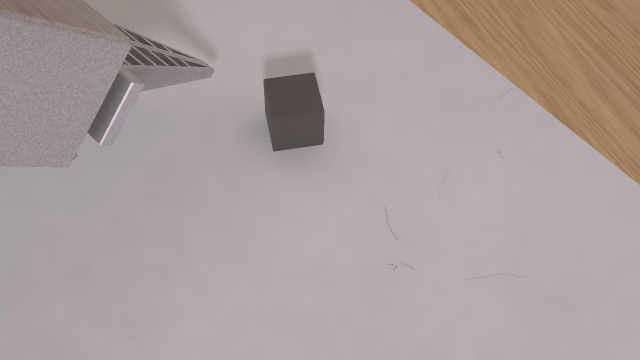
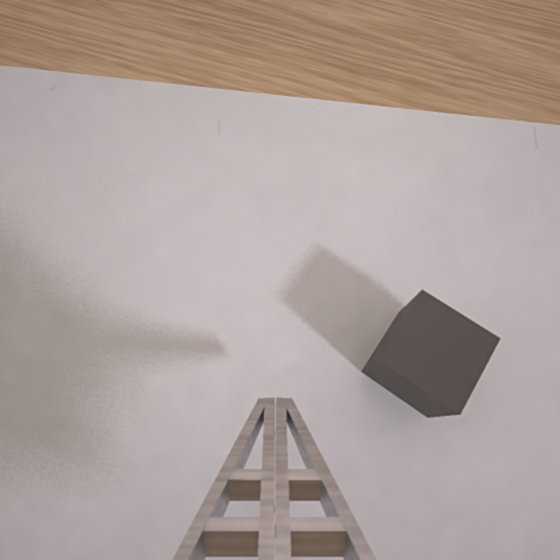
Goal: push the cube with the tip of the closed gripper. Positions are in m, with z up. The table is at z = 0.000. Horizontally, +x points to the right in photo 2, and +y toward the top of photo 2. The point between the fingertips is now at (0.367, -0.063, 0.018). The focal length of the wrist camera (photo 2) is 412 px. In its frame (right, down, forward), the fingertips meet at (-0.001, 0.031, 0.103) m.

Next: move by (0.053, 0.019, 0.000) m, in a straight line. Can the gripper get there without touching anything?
No

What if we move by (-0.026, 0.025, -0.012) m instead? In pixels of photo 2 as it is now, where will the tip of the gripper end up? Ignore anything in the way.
(187, 317)

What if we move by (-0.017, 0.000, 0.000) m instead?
(206, 404)

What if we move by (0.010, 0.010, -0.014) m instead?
(311, 372)
